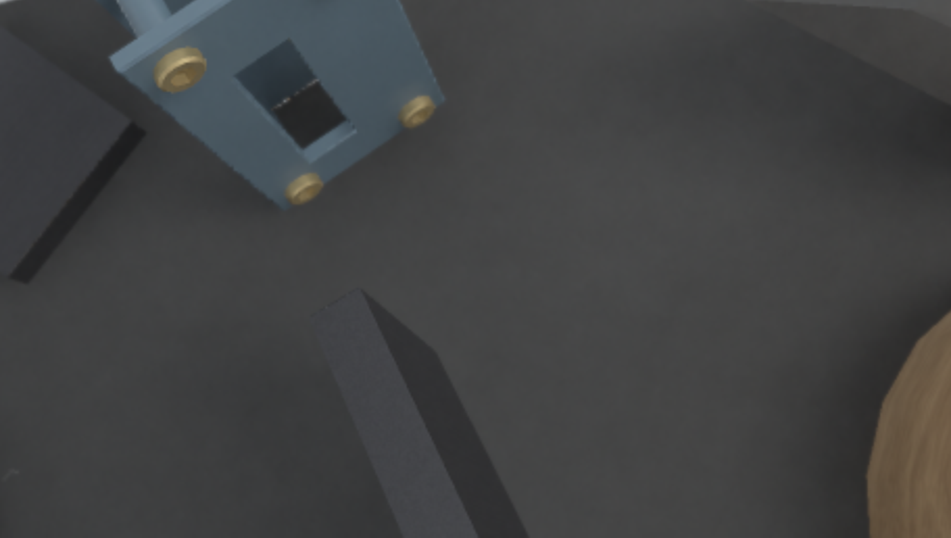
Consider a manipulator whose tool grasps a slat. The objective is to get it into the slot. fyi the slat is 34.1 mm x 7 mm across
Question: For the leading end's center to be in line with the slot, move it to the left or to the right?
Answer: Right
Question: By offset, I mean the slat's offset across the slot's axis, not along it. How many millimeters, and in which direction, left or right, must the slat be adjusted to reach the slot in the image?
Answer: 7.3 mm, right
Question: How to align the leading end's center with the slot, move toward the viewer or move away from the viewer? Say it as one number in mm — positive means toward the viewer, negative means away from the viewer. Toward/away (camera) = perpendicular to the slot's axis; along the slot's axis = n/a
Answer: 2.2
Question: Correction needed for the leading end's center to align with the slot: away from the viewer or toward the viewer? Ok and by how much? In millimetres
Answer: Toward, 2.2 mm
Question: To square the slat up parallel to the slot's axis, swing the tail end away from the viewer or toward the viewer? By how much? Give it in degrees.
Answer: Away, 6.3 degrees
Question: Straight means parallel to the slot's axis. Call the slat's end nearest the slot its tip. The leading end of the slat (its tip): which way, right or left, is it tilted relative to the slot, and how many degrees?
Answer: Right, 5.4°
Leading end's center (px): x=378, y=335
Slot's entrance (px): x=300, y=107
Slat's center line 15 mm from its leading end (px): x=429, y=442
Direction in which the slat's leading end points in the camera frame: [-0.43, -0.71, 0.56]
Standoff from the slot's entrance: 33.5 mm
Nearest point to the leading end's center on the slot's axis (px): x=423, y=300
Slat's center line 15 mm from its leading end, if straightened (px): x=440, y=438
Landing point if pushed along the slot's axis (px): x=261, y=140
